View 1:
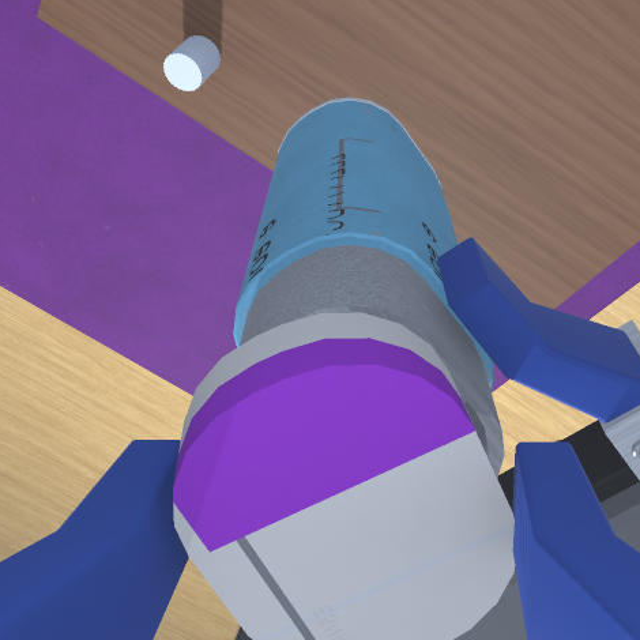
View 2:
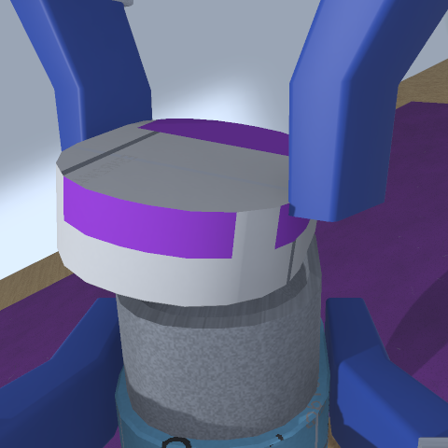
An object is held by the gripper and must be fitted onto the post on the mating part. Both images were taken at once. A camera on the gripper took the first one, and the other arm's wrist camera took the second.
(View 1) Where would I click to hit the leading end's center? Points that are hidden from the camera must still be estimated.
(346, 466)
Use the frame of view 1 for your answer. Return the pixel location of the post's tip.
(371, 432)
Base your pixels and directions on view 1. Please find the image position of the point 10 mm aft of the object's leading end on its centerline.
(352, 506)
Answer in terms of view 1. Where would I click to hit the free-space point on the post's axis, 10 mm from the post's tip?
(372, 472)
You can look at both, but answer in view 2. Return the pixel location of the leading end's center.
(201, 226)
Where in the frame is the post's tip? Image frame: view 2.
(225, 253)
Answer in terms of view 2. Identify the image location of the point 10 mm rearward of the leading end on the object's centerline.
(205, 181)
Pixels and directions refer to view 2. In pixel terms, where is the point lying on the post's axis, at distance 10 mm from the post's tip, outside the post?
(223, 209)
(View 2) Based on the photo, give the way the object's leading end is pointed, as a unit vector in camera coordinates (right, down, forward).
[-0.13, 0.94, 0.32]
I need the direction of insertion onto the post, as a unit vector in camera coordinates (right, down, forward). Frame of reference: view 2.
[0.00, 0.95, 0.31]
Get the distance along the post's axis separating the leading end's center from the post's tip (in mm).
6
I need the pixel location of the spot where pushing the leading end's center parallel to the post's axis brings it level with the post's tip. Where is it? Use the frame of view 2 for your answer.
(203, 252)
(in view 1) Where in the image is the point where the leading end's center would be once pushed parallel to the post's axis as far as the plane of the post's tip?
(346, 443)
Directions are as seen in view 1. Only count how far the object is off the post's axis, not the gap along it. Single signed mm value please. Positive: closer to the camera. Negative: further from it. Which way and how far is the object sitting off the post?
-2
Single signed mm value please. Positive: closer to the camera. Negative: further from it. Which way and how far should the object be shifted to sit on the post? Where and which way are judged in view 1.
2
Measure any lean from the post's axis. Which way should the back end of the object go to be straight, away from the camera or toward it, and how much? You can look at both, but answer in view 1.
Away from the camera, 4 degrees.
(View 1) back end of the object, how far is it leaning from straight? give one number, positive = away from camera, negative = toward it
-4°
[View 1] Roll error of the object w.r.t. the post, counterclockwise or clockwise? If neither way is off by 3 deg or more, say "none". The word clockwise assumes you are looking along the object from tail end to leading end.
clockwise
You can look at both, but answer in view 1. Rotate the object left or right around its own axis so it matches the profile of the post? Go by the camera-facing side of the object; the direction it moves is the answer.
left
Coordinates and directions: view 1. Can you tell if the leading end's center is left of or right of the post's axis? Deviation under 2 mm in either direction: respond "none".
left
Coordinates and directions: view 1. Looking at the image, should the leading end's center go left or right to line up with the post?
right
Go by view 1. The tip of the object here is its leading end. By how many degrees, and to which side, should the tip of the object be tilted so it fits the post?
6° to the right
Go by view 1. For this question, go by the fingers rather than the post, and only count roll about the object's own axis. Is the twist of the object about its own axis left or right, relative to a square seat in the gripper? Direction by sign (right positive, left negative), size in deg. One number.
-22
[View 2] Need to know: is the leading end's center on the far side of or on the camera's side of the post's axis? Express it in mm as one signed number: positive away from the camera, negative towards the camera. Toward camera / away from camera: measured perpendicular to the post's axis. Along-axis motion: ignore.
1
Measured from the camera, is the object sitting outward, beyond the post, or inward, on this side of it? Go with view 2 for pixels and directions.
Outward
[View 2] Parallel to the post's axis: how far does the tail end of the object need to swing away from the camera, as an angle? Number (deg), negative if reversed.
2
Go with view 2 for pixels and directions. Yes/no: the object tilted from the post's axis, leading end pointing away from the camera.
yes
